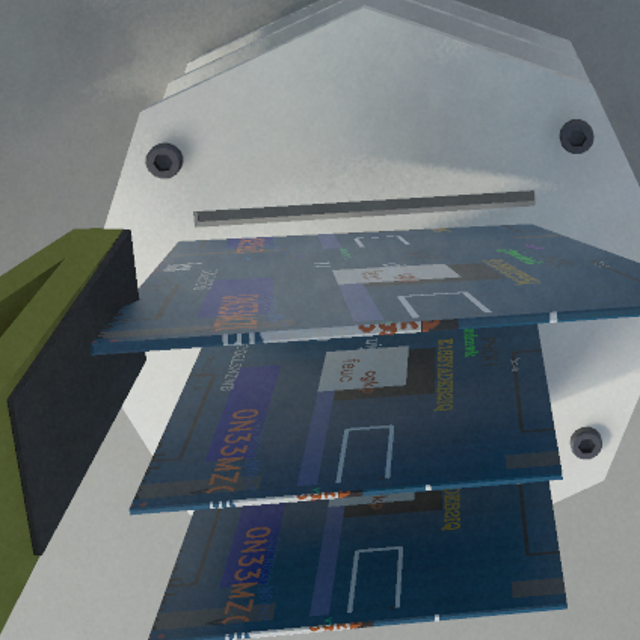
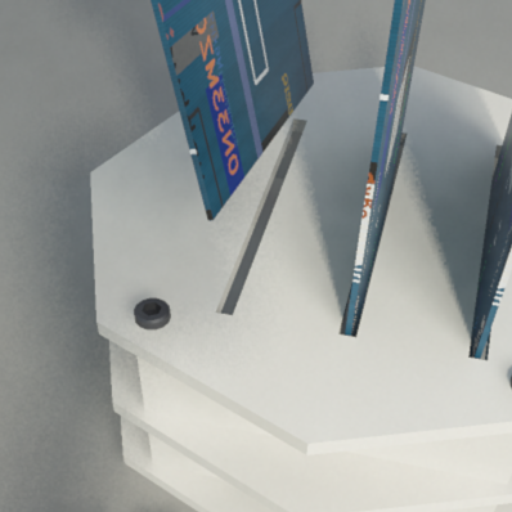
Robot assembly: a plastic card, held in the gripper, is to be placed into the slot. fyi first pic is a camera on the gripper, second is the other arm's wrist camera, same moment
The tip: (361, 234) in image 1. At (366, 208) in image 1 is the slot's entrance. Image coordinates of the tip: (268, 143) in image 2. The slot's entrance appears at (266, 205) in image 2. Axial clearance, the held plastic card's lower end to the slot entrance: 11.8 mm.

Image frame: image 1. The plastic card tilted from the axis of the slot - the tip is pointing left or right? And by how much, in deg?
5° left
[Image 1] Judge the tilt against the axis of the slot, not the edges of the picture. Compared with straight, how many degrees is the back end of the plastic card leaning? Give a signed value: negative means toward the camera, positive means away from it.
-18°
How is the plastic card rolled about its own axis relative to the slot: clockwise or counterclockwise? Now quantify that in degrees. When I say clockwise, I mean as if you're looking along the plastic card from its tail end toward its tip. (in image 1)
3° clockwise
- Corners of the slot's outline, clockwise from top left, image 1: (193, 211), (534, 190), (535, 206), (194, 227)
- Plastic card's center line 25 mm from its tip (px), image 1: (375, 251)
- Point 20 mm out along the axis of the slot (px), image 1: (357, 255)
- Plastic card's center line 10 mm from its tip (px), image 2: (255, 79)
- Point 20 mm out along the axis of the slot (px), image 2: (270, 95)
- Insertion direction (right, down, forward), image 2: [0.03, 0.59, 0.81]
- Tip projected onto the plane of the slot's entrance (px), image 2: (266, 205)
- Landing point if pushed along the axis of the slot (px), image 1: (366, 208)
